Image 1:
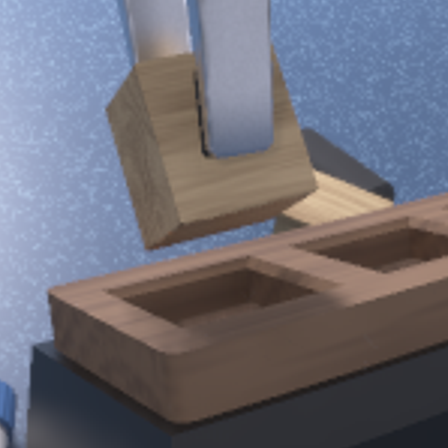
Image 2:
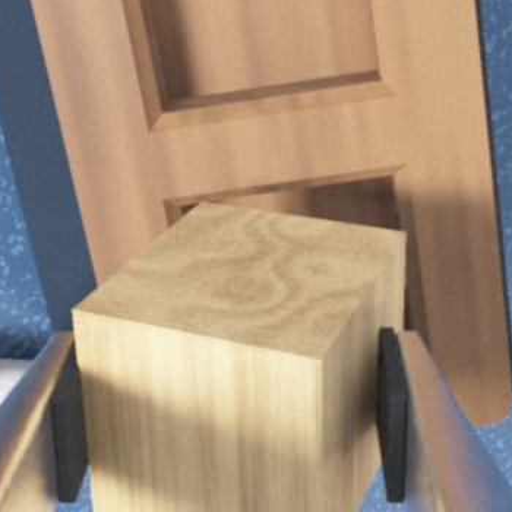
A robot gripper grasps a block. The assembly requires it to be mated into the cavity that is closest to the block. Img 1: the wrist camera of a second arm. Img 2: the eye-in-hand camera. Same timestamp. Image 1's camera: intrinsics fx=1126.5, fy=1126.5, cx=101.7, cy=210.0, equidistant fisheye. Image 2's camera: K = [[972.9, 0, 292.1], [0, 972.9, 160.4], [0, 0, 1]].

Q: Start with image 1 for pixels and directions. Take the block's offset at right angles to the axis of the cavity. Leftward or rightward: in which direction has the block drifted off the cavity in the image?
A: Rightward
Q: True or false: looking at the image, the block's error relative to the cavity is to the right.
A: True
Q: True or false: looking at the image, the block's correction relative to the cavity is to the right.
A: False
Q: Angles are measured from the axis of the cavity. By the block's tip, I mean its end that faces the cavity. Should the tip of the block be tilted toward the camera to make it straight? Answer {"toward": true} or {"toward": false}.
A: {"toward": false}
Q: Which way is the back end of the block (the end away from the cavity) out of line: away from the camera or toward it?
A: Away from the camera
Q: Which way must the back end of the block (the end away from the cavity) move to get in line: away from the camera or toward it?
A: Toward it
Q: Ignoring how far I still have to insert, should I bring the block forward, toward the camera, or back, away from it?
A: I should bring it forward.
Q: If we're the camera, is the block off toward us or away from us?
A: away from us
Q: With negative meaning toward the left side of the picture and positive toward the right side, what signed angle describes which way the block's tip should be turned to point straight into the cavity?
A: -11°
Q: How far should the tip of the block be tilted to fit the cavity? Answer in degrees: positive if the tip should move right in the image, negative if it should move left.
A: -11°
